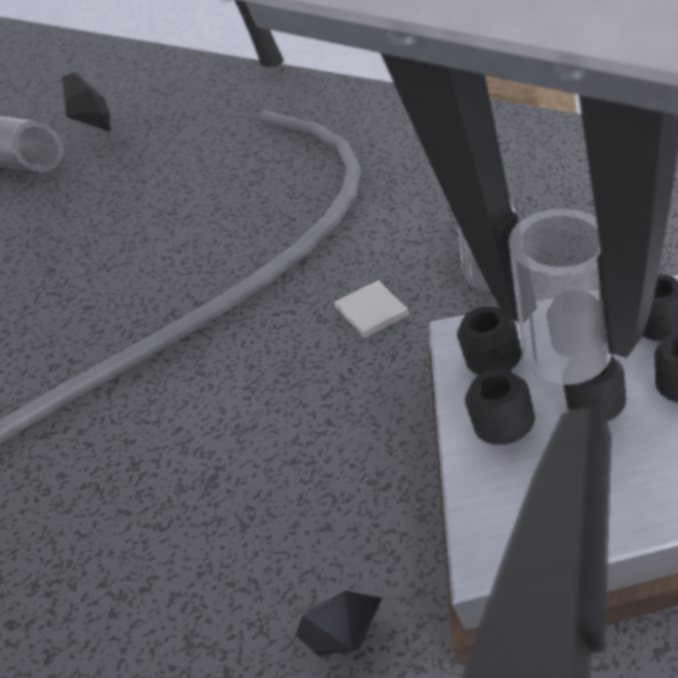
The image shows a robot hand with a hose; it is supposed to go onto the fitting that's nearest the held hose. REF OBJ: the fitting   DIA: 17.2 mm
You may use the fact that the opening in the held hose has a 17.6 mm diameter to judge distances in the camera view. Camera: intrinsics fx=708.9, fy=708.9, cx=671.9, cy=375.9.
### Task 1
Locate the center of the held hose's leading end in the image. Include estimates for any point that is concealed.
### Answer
(567, 351)

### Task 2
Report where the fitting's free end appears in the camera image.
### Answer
(592, 366)

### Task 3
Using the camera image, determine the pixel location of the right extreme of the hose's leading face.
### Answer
(610, 347)

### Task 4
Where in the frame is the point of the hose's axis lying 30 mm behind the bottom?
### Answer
(562, 263)

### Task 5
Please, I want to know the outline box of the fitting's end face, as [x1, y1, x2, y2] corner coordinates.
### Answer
[567, 349, 616, 385]

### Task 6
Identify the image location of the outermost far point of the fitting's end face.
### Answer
(589, 349)

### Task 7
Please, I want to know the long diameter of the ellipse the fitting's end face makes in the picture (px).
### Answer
50 px

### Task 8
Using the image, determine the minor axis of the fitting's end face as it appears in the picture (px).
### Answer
36 px

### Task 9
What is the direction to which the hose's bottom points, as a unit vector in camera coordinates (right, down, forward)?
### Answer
[-0.08, 0.64, 0.76]

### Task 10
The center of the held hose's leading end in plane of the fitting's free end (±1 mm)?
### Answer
no

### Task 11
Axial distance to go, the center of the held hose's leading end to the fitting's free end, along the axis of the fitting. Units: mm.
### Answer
8 mm

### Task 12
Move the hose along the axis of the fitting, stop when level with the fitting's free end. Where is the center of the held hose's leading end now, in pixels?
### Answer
(570, 372)

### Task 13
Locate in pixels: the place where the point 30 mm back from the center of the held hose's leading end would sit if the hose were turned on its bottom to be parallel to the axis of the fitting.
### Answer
(552, 259)

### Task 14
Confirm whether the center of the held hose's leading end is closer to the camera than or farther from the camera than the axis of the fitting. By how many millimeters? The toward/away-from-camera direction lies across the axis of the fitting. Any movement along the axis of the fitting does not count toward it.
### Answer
closer, 1 mm

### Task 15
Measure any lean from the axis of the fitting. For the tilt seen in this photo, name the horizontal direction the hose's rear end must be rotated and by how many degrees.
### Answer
Left, 4.1°

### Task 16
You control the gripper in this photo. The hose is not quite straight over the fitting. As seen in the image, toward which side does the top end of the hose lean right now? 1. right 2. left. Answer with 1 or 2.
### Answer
1

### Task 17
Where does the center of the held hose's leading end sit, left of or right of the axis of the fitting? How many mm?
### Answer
left, 6 mm

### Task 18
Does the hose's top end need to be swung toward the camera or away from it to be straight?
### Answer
The top end needs to be swung away from the camera.

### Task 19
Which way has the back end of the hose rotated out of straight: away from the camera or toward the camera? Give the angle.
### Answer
Toward the camera, 3.1°
